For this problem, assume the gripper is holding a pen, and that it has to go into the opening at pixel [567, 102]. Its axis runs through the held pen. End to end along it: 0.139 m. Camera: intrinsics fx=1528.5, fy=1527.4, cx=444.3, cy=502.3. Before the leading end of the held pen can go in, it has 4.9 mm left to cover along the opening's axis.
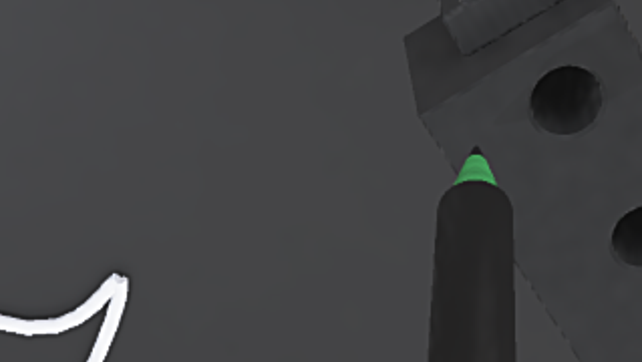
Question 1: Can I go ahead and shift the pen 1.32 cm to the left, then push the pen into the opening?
Not yet. That move goes the wrong way. Swing the pen's tail end 6 degrees to the right and 2 degrees away from the viewer, pivoting on its leading end. Shift the pen 1.32 cm to the right. Then push it straight in.
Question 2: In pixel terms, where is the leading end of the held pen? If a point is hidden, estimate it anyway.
(476, 149)
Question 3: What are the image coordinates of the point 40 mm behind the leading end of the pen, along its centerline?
(472, 307)
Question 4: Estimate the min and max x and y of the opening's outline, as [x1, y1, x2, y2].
[531, 67, 603, 136]
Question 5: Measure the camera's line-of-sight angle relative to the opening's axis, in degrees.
26 degrees
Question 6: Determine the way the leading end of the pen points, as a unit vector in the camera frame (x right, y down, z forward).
[0.03, -0.62, 0.78]
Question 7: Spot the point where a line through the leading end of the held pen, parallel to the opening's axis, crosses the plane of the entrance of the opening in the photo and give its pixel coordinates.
(472, 133)
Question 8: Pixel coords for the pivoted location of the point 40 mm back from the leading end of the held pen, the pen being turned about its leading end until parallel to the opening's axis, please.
(516, 308)
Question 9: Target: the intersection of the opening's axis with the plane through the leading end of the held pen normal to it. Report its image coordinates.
(572, 118)
